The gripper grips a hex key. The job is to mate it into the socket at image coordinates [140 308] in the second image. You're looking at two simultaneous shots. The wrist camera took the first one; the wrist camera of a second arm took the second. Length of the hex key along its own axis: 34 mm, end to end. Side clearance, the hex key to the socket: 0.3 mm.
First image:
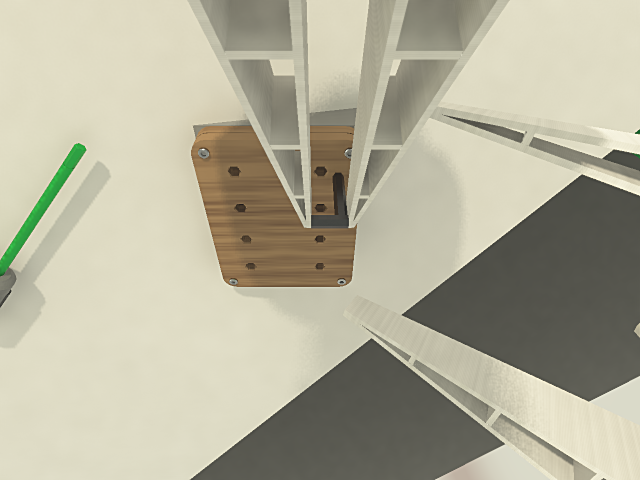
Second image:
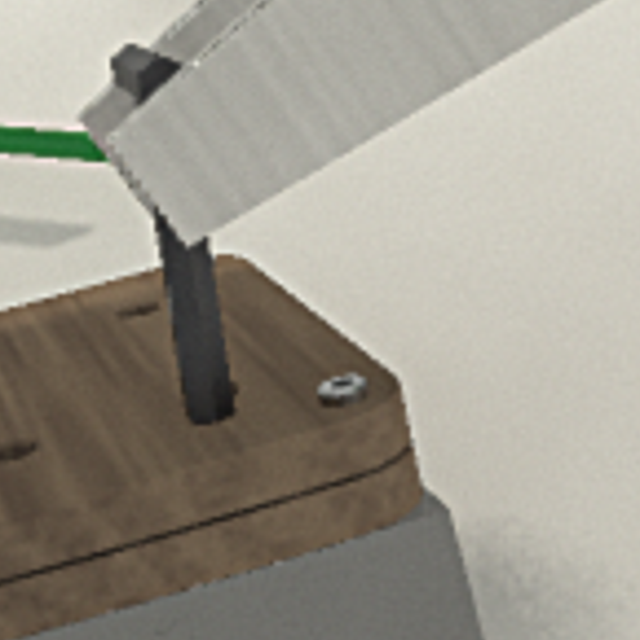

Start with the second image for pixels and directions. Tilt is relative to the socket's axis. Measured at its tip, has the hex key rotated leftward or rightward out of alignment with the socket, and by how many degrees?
Leftward, 4°
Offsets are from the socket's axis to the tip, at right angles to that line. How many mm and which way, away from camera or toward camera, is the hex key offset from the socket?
42.9 mm toward the camera.
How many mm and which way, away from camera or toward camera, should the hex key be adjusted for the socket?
42.9 mm away from the camera.
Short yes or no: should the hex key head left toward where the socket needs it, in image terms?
Yes
